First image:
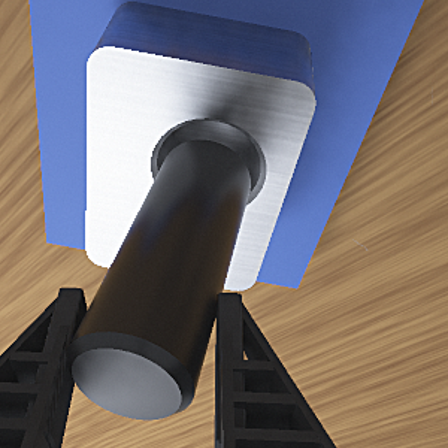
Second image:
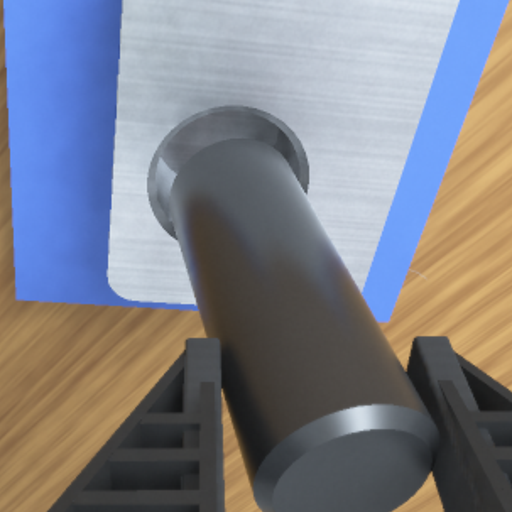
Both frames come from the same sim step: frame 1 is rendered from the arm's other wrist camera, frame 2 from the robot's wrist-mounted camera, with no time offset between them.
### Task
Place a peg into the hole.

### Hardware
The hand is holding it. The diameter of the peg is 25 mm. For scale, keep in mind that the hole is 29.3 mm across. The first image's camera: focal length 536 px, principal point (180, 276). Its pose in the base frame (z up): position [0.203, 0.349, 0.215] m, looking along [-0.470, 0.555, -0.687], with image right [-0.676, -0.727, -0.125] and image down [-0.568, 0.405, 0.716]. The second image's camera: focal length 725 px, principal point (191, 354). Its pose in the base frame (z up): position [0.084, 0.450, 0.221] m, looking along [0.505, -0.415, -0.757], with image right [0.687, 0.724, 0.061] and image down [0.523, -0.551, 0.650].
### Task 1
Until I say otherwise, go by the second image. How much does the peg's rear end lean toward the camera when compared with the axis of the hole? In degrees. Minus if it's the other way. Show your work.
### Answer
If it were straight, the peg would be seen about 29° from end-on
It's seen about 34° from end-on
Its rear end leans 34 - 29 = 5° away from the camera, so its tip points toward the camera
So: -5
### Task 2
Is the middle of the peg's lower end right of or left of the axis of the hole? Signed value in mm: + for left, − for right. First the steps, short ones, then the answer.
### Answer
Tip at (229, 192), hole at (228, 185)
Gap along the axis ≈ 3.0 mm
Pushed straight in, it lands at (228, 185)
Its miss has a component of 0.2 px left
Scale that way ≈ 5.02 px/mm
Offset = 0.2 / 5.02 = 0.0 mm
So: 0.0
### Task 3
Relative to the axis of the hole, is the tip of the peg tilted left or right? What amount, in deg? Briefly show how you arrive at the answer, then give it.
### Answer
Tip at (229, 192)
50 mm back along its center line: (303, 367)
If it were straight, that would be at (265, 358)
The difference has a component of 36.3 px right
At about 6.89 px/mm, that's 36.3 / 6.89 = 5.3 mm
Its rear end leans asin(5.3 / 50) = 6° that way, so its tip points left
So: Left, 6°
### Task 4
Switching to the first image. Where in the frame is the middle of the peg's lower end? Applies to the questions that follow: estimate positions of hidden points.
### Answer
(206, 177)
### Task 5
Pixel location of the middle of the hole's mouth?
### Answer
(207, 171)
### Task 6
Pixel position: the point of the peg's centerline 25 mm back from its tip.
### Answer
(185, 232)
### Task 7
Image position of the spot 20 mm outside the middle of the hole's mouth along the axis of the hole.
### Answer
(200, 216)
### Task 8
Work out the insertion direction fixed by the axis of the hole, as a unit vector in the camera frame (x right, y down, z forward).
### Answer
[0.13, -0.72, 0.69]
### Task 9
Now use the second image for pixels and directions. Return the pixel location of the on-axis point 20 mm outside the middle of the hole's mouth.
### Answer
(239, 238)
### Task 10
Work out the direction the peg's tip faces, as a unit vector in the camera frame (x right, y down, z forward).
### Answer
[-0.18, -0.68, 0.71]
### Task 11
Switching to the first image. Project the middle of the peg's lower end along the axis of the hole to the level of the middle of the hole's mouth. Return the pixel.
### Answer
(207, 171)
